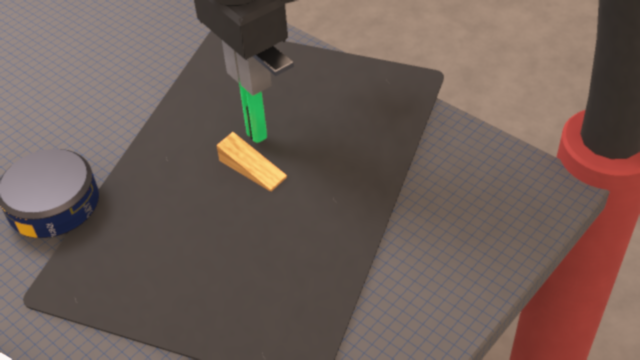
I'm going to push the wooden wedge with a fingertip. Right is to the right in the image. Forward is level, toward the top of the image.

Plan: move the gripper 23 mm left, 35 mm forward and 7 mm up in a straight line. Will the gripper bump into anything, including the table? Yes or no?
No
